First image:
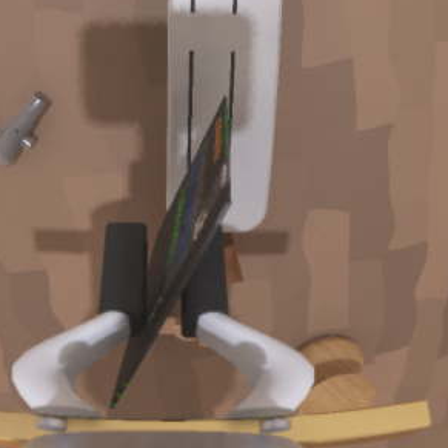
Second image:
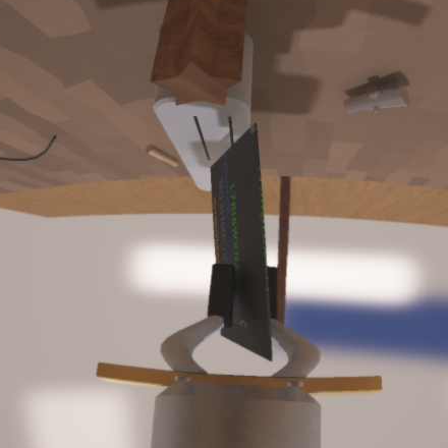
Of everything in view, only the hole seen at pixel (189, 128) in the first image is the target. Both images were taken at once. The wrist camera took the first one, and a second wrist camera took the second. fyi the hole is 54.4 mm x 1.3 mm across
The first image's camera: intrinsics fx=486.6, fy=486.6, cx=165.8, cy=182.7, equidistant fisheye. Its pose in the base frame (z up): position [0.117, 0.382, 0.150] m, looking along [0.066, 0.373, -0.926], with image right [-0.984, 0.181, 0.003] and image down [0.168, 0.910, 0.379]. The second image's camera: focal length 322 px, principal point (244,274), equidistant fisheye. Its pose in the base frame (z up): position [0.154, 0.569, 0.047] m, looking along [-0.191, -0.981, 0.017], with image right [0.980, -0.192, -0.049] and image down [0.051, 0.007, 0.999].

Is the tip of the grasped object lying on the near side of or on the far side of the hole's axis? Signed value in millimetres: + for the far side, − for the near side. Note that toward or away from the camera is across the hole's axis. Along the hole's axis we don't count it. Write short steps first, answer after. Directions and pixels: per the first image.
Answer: The first image: leading end at (191,166), hole at (189,128)
The second image: leading end at (229,148), hole at (232,142)
Let g be the gap along the axis, d the offset away from the first image's camera, and s the offset to the right in the first image
s ≈ -1.6 mm
In the first image it looks 12.7 mm out along the axis: 0.28 g + 0.96 d + 0.02 s = 12.7
In the second image it looks 2.7 mm out along the axis: 0.92 g - 0.37 d + 0.09 s = 2.7
Solving: g = 7.5 mm, d = 11.1 mm
Answer: +11.1
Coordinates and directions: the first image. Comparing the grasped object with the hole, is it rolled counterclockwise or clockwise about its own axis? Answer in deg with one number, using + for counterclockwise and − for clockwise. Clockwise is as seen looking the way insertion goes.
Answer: -23
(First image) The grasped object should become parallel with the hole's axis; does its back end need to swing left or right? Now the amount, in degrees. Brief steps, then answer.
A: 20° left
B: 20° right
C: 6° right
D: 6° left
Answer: Leading end at (191,166)
50 mm back along its center line: (178,234)
If it were straight, that would be at (201,236)
The difference has a component of 22.1 px left
At about 4.06 px/mm, that's 22.1 / 4.06 = 5.4 mm
Its back end leans asin(5.4 / 50) = 6° that way, so its leading end points right
Answer: C
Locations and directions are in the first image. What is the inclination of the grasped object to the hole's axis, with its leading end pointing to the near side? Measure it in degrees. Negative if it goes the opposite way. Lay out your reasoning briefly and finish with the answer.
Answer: Leading end at (191,166)
50 mm back along its center line: (178,234)
If it were straight, that would be at (201,236)
The difference has a component of 5.3 px to the near side
At about 3.56 px/mm, that's 5.3 / 3.56 = 1.5 mm
Its back end leans asin(1.5 / 50) = 2° that way, so its leading end points to the far side
Answer: -2
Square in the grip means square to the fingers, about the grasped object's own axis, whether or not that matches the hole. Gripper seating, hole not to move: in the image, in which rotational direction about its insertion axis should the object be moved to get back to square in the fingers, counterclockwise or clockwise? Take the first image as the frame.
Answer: Counterclockwise
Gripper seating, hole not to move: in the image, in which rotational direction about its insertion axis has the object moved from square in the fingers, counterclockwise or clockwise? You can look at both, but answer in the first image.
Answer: Clockwise
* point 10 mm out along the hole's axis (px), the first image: (191,137)
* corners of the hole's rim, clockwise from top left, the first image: (189,53), (193,53), (189,197), (186,197)
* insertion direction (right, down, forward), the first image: [0.00, -0.38, 0.93]
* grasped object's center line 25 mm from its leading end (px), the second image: (232,203)
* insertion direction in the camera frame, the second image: [0.05, -1.00, -0.02]
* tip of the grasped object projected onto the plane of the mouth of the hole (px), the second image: (230,132)
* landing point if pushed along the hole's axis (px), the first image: (189,159)
